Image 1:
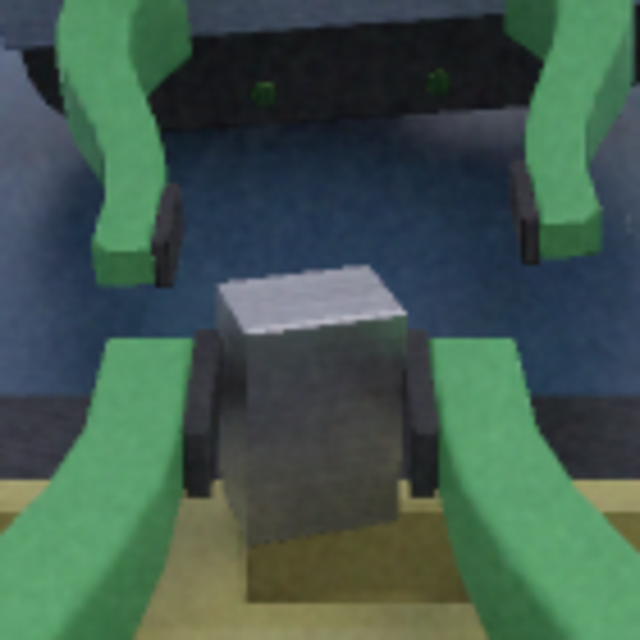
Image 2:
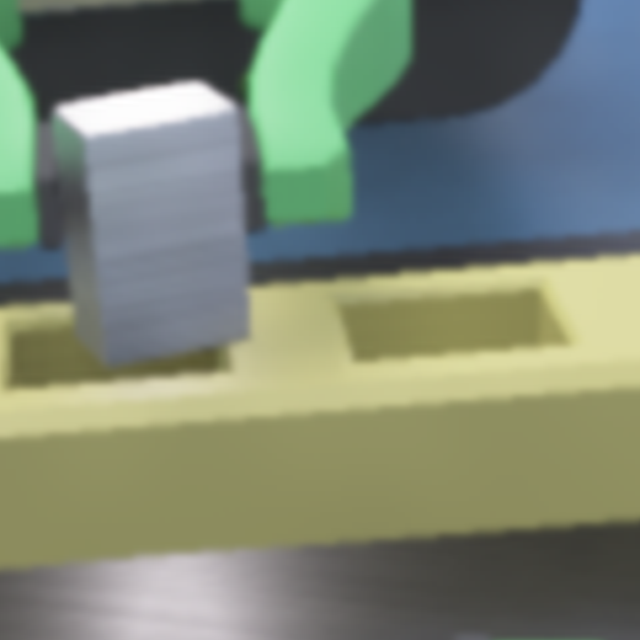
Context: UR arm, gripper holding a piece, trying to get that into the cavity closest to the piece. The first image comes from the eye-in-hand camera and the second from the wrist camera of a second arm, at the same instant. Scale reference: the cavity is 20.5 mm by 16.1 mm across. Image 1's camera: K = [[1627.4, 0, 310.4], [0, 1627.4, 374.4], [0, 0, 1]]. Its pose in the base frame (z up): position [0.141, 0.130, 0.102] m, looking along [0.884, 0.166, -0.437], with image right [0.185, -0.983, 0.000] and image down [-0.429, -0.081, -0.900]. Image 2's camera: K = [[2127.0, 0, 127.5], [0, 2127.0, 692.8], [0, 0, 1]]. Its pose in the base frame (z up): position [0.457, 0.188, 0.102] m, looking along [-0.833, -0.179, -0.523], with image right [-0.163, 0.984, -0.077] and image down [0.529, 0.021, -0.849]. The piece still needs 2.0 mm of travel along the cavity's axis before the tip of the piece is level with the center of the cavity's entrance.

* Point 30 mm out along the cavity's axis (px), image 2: [87, 33]
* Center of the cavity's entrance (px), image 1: [359, 549]

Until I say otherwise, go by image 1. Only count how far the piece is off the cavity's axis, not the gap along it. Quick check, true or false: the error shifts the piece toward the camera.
False

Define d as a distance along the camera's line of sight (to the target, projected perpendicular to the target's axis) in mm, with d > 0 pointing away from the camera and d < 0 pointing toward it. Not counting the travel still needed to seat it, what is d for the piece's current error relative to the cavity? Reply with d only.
4.2
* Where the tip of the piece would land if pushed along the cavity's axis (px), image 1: [308, 525]
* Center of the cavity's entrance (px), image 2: [114, 346]
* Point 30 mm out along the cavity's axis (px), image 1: [364, 244]
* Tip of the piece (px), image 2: [162, 339]
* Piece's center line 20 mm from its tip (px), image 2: [145, 129]
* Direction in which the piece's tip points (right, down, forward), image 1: [-0.01, 0.88, 0.48]
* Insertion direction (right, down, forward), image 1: [0.00, 0.90, 0.44]

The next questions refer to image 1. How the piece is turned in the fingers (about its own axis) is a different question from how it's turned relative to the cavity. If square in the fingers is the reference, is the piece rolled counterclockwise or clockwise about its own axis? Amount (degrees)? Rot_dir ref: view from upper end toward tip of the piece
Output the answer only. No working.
Counterclockwise, 17°
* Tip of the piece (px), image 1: [308, 507]
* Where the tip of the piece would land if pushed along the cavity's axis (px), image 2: [164, 359]
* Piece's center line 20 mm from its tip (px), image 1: [310, 316]

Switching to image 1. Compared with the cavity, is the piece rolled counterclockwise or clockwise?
Counterclockwise

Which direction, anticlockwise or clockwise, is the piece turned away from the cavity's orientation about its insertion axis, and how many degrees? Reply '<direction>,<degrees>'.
anticlockwise,17

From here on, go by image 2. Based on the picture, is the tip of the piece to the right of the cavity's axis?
Yes
